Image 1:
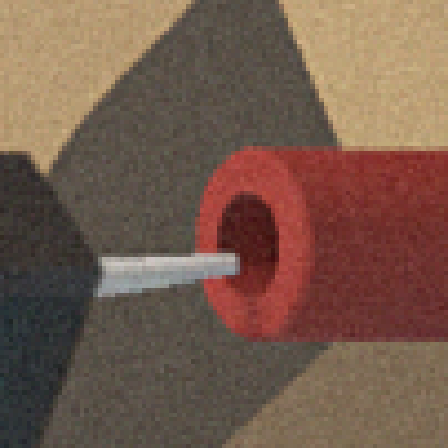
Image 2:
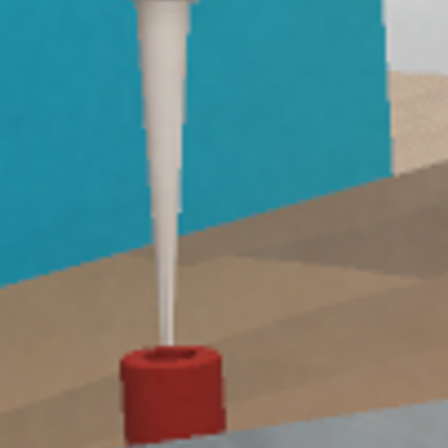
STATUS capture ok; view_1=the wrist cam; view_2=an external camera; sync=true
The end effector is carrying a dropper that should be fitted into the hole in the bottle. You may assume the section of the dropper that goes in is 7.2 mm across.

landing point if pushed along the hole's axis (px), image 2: (167, 353)
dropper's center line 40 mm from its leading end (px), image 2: (163, 54)
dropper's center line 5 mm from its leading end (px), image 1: (161, 271)
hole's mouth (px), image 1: (247, 244)
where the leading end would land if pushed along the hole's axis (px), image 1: (248, 264)
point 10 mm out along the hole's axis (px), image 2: (164, 284)
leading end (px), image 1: (232, 264)
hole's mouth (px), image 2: (170, 355)
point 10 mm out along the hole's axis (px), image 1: (109, 244)
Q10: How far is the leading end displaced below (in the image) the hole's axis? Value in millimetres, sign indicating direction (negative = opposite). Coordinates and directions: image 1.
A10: +1
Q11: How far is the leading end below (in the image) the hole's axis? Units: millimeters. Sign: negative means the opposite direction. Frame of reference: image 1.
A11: +1
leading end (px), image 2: (166, 345)
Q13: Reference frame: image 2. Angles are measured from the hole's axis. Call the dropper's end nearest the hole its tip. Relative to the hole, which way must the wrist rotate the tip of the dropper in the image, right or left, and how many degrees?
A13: Right, 3 degrees
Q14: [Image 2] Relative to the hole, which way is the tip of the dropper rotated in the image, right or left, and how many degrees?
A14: Left, 3 degrees
